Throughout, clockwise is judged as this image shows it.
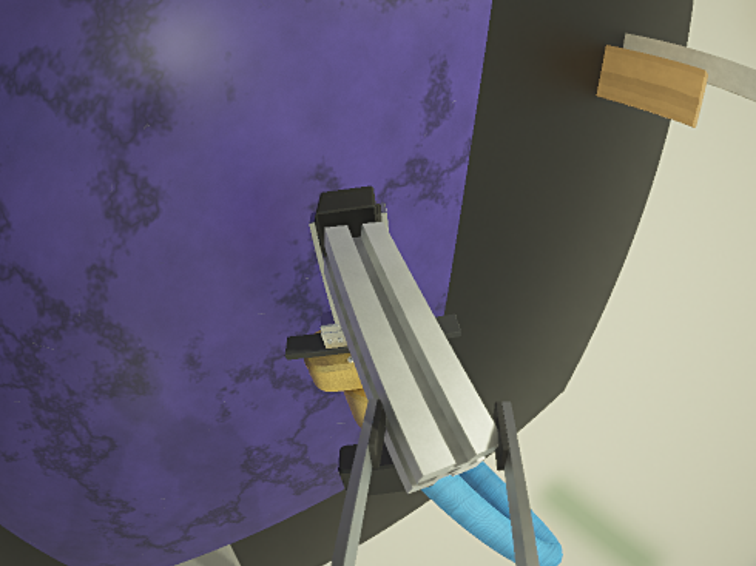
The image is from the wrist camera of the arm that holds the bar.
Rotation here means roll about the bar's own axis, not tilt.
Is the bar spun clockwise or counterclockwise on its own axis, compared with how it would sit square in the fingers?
clockwise

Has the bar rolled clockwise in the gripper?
yes
